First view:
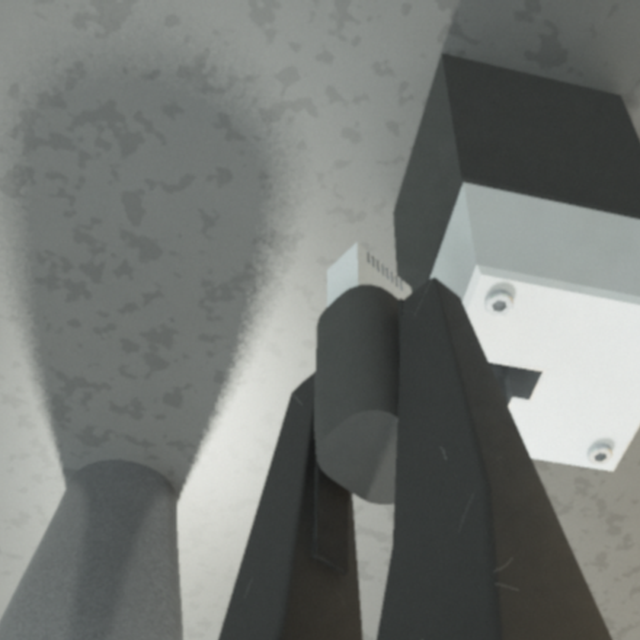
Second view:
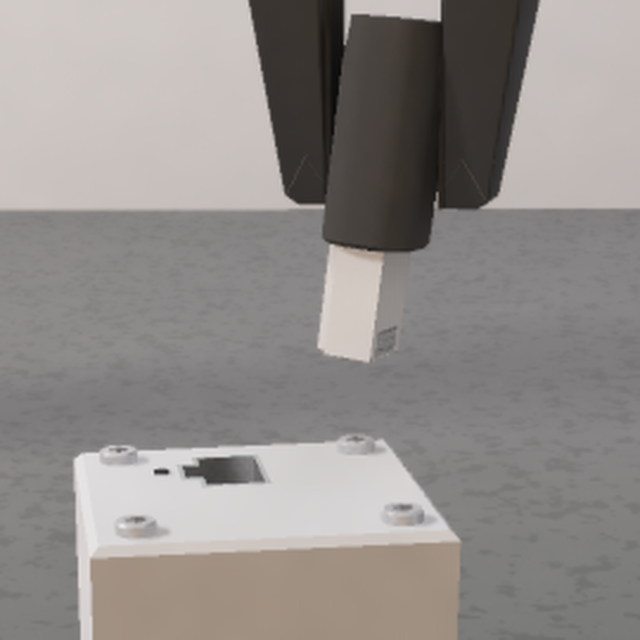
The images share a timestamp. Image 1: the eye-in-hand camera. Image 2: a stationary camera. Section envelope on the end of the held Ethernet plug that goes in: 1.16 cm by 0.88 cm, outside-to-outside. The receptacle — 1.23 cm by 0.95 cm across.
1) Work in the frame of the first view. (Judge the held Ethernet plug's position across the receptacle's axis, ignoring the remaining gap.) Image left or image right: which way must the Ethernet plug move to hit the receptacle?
Image right
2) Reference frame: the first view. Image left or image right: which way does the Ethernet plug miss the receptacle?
Image left
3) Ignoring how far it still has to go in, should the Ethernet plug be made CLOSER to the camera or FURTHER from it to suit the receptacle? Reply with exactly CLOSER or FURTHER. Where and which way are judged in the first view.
FURTHER
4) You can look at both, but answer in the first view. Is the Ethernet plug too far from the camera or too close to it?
Too close to the camera, by 31.1 mm.
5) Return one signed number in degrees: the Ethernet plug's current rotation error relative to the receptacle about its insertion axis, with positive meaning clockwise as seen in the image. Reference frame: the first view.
30.2
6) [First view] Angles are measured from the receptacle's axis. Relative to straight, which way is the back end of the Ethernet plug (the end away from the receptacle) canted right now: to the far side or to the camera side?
Camera side
